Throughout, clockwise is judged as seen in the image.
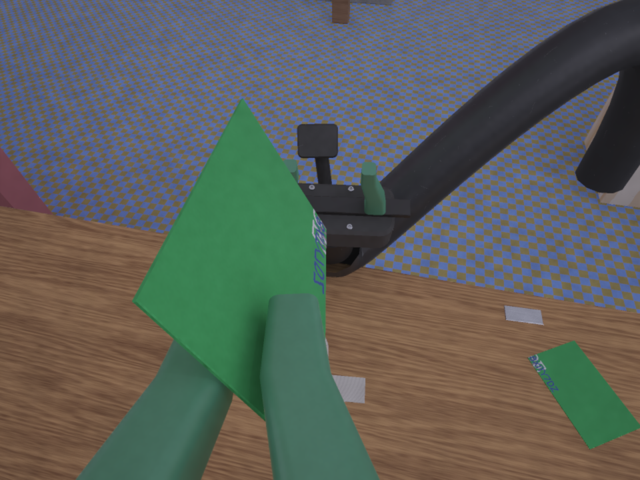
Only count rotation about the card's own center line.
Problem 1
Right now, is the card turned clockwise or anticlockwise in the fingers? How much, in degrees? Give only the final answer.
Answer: anticlockwise, 26°
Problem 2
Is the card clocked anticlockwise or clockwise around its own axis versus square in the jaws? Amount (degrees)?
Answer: anticlockwise, 26°
